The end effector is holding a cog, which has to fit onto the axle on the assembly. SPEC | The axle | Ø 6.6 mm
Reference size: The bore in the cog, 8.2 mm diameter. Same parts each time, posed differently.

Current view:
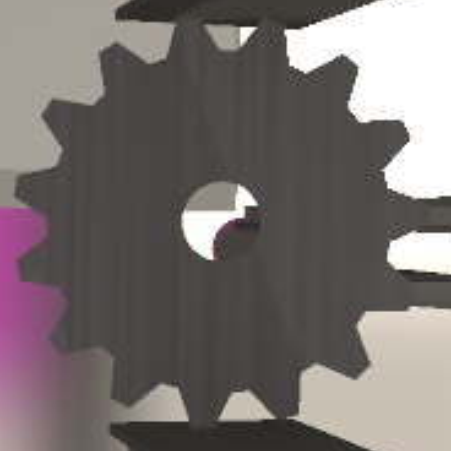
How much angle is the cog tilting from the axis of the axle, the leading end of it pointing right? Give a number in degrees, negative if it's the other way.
0
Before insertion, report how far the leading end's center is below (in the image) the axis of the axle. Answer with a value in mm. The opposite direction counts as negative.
-4
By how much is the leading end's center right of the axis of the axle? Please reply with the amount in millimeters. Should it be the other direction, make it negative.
0
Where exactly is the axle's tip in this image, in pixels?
x=238, y=251
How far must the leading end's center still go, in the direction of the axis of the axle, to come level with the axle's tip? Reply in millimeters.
Unclear when looking along the axis: probably 44 to 65 mm. A look from the side would help.

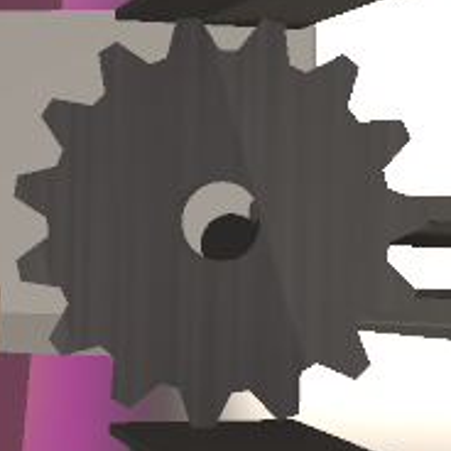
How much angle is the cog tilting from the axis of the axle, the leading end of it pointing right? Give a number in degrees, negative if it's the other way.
-3
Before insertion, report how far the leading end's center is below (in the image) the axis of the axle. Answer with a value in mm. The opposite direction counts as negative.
-2
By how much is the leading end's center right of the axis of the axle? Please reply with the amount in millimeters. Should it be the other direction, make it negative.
-1
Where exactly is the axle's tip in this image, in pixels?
x=231, y=244
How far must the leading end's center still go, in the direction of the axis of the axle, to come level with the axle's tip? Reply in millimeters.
Unclear when looking along the axis: probably 0 to 7 mm. A look from the side would help.
